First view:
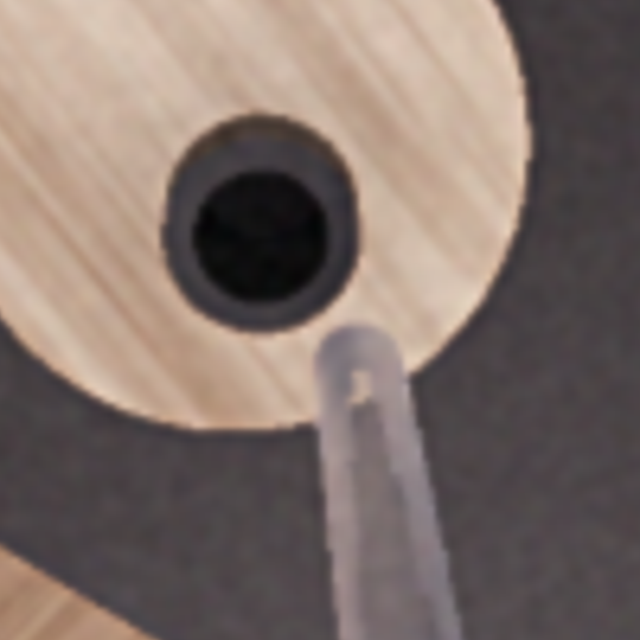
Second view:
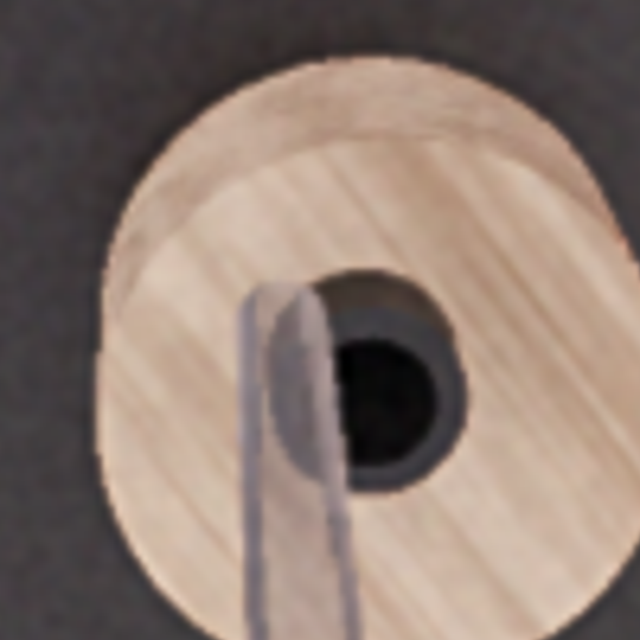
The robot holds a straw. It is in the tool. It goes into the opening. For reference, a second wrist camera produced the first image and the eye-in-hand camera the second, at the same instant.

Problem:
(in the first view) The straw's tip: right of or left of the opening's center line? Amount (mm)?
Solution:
Right, 8.7 mm
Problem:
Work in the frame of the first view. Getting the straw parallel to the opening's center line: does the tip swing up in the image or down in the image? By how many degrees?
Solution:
0 deg
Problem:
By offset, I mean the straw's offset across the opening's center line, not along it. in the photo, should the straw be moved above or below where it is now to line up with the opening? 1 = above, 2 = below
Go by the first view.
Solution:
1
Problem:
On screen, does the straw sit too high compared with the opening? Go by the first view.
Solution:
No
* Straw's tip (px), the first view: (357, 366)
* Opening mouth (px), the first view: (261, 237)
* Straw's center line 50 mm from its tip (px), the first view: (383, 528)
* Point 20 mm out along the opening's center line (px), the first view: (260, 286)
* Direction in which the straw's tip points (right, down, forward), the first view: [-0.03, -0.29, 0.96]
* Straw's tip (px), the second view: (280, 324)
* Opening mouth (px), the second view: (369, 403)
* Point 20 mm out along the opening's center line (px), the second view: (384, 476)
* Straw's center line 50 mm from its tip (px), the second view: (295, 520)
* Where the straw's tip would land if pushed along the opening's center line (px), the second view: (276, 297)
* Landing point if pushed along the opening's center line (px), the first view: (355, 344)
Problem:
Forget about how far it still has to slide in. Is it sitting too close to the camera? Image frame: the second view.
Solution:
Yes
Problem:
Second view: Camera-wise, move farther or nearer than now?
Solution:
Farther
